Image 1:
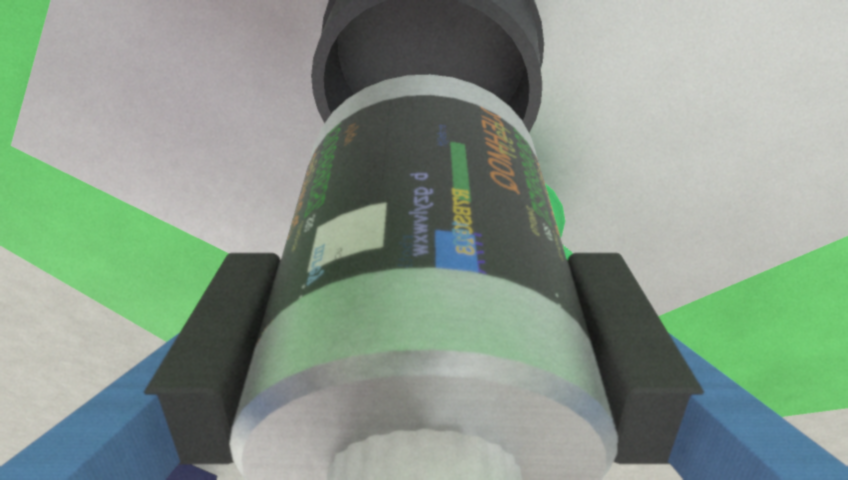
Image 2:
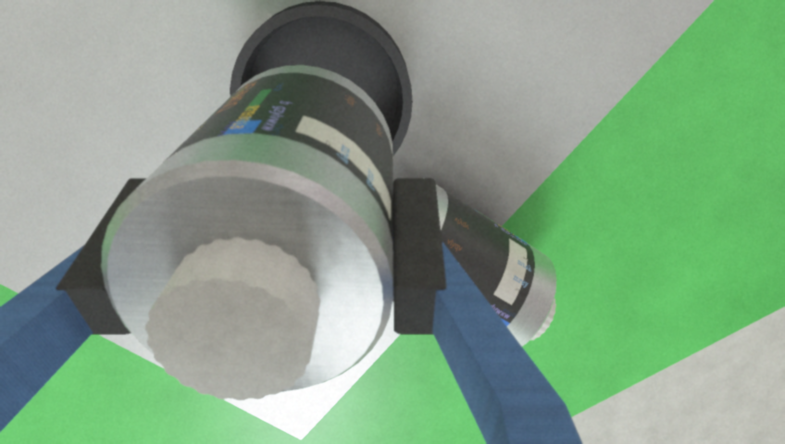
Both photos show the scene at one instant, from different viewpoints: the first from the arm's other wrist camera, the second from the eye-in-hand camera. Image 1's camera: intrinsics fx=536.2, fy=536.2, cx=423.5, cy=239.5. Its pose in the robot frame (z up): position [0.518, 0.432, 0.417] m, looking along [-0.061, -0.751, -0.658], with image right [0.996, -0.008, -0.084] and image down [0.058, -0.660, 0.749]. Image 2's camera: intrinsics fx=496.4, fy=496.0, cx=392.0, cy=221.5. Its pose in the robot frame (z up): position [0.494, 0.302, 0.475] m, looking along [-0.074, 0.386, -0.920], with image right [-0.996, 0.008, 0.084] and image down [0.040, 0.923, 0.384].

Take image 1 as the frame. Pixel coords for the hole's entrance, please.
[425, 97]
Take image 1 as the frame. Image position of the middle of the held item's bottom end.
[424, 176]
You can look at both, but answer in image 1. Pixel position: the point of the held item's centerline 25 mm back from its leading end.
[424, 244]
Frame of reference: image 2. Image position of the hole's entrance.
[322, 103]
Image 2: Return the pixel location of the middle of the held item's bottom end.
[306, 151]
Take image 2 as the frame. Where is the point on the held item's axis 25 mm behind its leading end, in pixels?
[293, 185]
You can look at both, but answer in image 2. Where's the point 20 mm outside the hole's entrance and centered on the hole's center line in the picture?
[320, 112]
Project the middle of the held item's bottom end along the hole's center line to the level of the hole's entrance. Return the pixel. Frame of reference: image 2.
[315, 123]
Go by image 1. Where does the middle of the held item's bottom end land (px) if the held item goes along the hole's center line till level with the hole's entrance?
[436, 76]
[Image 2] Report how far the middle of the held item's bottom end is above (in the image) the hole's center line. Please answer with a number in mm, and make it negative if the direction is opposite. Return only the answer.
-7.8
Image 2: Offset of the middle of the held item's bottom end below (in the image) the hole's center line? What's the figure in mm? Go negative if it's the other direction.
7.8
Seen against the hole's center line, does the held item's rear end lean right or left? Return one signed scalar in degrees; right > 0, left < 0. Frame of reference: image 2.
-5
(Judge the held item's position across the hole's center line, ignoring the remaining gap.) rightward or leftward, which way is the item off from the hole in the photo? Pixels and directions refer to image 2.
leftward
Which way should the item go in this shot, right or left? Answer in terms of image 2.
It should go right.
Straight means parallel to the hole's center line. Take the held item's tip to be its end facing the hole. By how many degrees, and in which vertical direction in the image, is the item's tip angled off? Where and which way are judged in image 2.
7° up
